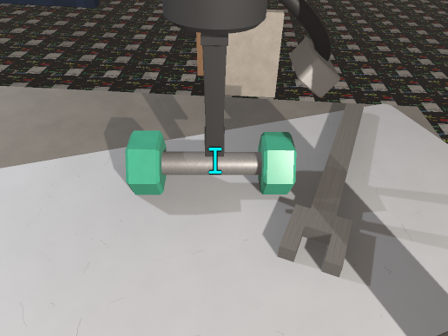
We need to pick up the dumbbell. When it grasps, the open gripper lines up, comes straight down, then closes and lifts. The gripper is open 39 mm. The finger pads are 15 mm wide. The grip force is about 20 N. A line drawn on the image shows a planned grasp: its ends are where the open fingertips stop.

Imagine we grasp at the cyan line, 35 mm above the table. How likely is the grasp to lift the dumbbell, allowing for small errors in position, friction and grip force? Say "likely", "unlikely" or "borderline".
unlikely
